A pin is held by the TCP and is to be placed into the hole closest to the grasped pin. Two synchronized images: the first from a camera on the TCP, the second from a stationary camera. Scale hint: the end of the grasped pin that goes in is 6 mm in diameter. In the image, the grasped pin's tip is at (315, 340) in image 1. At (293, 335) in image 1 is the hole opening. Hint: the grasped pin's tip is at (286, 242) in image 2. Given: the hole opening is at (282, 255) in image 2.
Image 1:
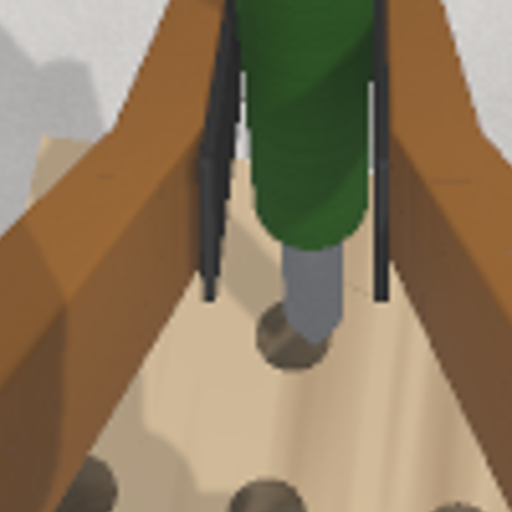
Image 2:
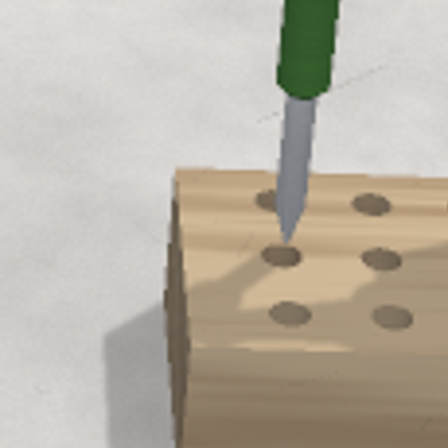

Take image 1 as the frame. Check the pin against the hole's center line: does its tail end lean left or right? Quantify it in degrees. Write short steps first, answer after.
Bottom at (315, 340)
50 mm back along its center line: (309, 132)
If it were straight, that would be at (309, 132)
The difference has a component of 0.0 px left
At about 11.88 px/mm, that's 0.0 / 11.88 = 0.0 mm
Its tail end leans asin(0.0 / 50) = 0° that way
So: 0 degrees

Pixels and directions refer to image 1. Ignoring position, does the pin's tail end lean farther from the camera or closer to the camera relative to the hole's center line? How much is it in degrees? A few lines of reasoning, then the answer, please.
Bottom at (315, 340)
50 mm back along its center line: (309, 132)
If it were straight, that would be at (309, 132)
The difference has a component of 0.0 px farther from the camera
At about 10.75 px/mm, that's 0.0 / 10.75 = 0.0 mm
Its tail end leans asin(0.0 / 50) = 0° that way
So: 0 degrees

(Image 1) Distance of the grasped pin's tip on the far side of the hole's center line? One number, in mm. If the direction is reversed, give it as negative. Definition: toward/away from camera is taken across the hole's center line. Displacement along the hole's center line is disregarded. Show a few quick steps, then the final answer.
Image 1: bottom at (315, 340), hole at (293, 335)
Image 2: bottom at (286, 242), hole at (282, 255)
Let g be the gap along the axis, d the offset away from image 1's camera, and s the offset to the right in image 1
s ≈ 2.3 mm
In image 1 it looks -0.7 mm out along the axis: 0.35 g + 0.94 d - 0.01 s = -0.7
In image 2 it looks 2.7 mm out along the axis: 0.83 g - 0.17 d + 0.53 s = 2.7
Solving: g = 1.5 mm, d = -1.3 mm
So: -1.3

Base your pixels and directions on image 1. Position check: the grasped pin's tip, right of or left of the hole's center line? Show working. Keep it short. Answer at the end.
Bottom at (315, 340), hole at (293, 335)
Gap along the axis ≈ 1.5 mm
Pushed straight in, it lands at (315, 345)
Its miss has a component of 21.6 px right
Scale that way ≈ 9.46 px/mm
Offset = 21.6 / 9.46 = 2.3 mm
So: Right
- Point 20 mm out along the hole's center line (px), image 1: (289, 263)
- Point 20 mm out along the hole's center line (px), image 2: (291, 170)
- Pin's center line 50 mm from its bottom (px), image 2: (309, 23)
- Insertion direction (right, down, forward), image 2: [-0.06, 0.88, 0.47]
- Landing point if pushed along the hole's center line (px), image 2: (285, 248)
